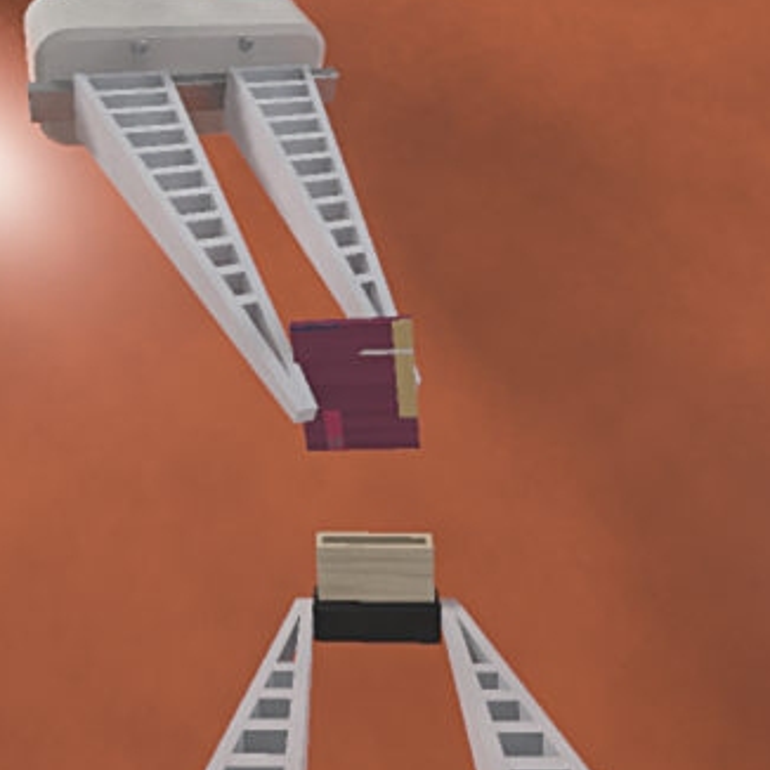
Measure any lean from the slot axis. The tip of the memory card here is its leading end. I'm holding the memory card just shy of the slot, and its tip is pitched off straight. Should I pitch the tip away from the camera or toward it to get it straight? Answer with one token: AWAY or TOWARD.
TOWARD
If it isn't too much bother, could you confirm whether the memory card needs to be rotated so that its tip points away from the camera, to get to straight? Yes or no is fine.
No
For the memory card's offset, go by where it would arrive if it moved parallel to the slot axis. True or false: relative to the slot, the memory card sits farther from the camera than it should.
False
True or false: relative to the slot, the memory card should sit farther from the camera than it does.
True
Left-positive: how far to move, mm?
-2 mm
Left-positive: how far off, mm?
2 mm
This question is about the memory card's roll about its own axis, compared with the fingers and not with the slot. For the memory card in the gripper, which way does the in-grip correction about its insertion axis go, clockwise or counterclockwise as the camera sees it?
counterclockwise
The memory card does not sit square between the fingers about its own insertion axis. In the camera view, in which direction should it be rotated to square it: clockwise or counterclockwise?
Counterclockwise
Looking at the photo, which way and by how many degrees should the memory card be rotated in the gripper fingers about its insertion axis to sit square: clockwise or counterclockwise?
counterclockwise, 29°
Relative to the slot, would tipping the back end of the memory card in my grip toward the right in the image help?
Yes
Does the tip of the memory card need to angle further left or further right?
Further left
